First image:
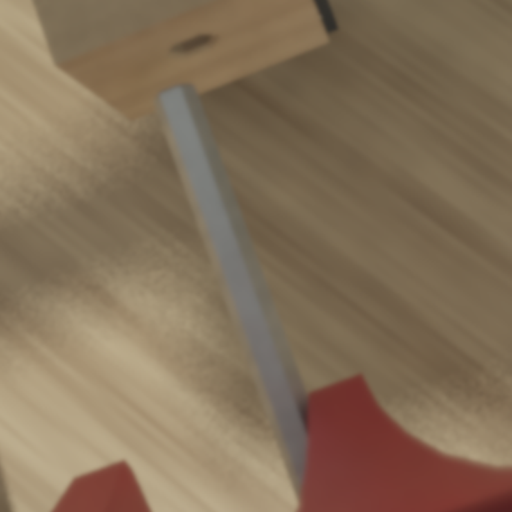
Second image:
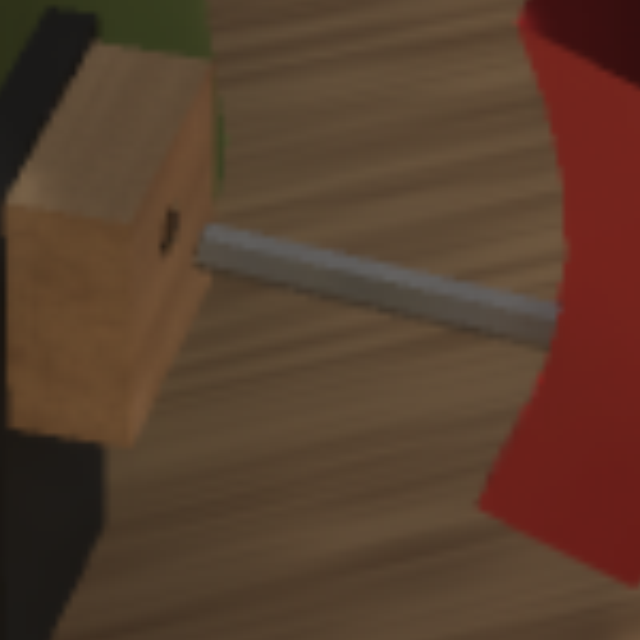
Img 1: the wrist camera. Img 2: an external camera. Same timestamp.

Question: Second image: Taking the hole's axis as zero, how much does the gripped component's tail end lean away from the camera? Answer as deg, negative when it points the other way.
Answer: +2.3
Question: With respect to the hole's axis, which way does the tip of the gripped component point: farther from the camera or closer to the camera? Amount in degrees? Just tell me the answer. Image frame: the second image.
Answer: 2.3° closer
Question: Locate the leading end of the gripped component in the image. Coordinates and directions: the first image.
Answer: (172, 90)
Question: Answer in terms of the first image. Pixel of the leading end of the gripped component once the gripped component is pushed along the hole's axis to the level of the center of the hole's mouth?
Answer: (160, 55)
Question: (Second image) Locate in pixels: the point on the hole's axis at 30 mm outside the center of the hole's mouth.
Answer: (563, 294)
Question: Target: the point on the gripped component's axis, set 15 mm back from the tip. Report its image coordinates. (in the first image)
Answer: (237, 267)
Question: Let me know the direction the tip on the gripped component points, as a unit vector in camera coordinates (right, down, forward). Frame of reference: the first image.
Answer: [-0.34, -0.93, 0.09]
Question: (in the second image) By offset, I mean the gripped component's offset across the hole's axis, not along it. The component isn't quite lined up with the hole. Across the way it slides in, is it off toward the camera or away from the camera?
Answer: toward
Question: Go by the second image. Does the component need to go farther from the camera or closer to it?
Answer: Farther from the camera, by 3 mm.
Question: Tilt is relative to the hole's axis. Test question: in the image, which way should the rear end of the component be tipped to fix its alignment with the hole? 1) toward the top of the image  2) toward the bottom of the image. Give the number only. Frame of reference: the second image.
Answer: 1
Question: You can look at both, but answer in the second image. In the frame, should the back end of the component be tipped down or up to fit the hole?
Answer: up
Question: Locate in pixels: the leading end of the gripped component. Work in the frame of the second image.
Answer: (200, 246)
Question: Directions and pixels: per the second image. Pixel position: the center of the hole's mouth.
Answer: (170, 229)
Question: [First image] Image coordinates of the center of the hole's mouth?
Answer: (192, 46)
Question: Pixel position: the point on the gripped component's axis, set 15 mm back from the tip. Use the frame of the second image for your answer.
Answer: (396, 291)
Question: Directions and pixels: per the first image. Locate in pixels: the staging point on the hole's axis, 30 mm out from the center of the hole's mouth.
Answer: (322, 400)
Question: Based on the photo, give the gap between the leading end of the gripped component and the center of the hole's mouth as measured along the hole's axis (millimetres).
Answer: 3
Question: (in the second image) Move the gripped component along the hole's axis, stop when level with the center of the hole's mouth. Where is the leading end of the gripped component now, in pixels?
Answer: (159, 239)
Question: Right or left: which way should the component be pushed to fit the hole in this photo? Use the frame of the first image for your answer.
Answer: It should be pushed to the right.
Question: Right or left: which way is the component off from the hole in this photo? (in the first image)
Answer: It's off to the left.
